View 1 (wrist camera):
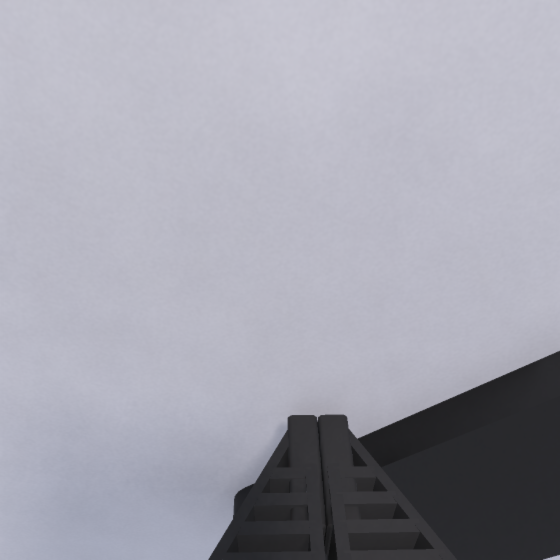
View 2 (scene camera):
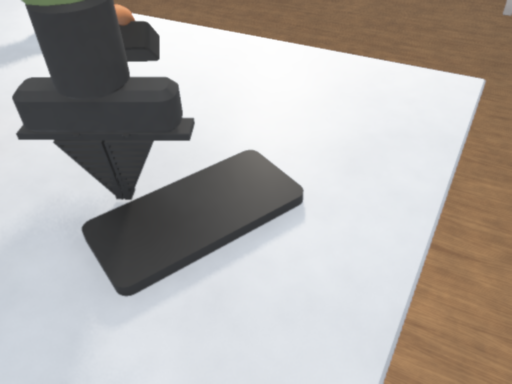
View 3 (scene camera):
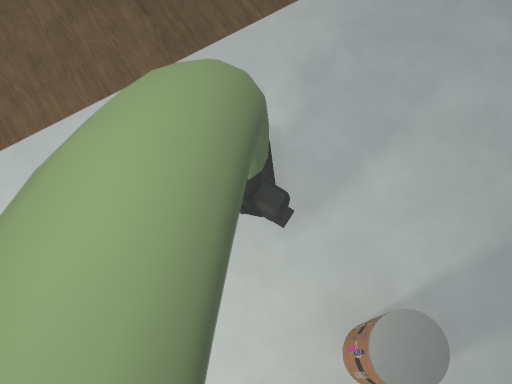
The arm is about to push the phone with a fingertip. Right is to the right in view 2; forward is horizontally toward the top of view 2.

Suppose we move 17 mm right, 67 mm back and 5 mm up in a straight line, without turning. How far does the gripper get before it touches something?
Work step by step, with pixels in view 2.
Path of the gripper's tip: (126, 194) to (128, 257)
Height above the table: 4 mm to 9 mm
After 6 mm, a finger hits the phone at (132, 200).
Answer: About 6 mm
